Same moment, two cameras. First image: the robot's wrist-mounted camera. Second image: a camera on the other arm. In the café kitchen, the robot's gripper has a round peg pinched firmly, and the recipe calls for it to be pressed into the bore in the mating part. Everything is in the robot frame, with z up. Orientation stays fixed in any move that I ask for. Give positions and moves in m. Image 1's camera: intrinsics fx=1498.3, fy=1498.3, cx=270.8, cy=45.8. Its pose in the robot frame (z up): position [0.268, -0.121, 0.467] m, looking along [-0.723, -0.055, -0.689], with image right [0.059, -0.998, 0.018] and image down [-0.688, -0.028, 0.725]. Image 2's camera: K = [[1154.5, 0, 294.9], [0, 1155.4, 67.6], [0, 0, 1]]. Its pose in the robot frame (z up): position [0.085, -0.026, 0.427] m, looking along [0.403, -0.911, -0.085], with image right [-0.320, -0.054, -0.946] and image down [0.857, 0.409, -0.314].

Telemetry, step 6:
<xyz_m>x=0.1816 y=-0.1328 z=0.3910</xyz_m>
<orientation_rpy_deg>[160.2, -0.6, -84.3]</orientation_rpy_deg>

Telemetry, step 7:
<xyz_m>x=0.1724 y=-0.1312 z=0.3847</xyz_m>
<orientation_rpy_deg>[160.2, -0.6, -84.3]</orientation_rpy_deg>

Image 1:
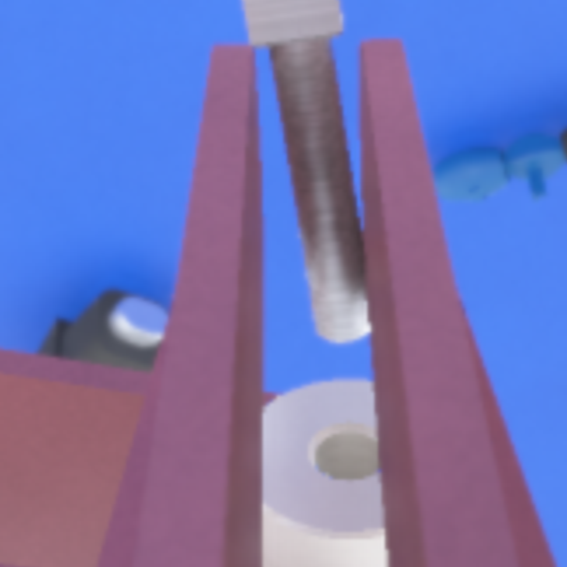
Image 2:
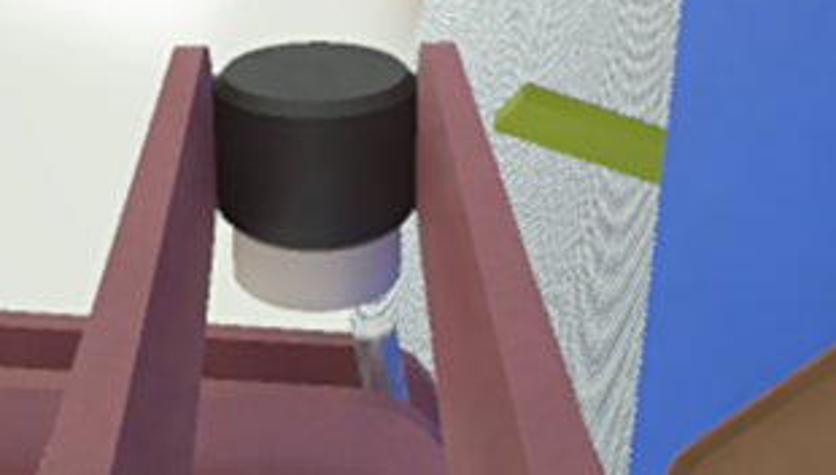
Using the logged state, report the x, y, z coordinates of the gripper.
x=0.1724 y=-0.1312 z=0.3847
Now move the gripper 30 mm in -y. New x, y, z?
x=0.1724 y=-0.1612 z=0.3847
